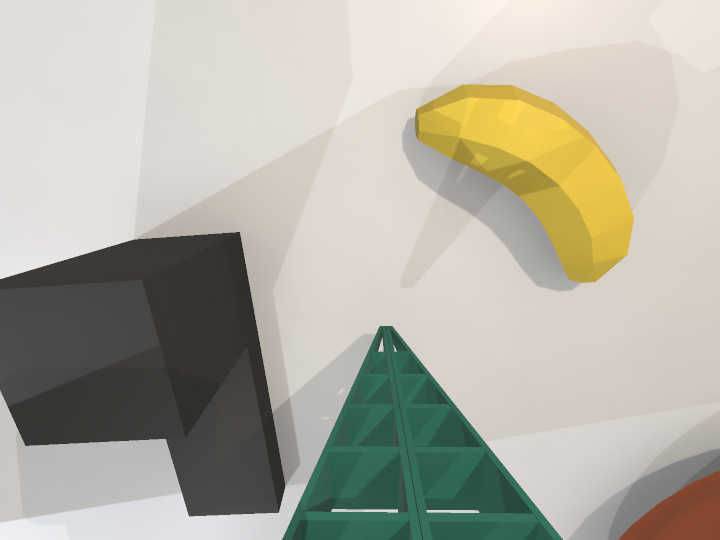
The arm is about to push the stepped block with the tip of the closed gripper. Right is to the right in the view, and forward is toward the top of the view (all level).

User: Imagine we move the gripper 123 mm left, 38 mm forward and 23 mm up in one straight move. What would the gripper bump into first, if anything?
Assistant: The stepped block
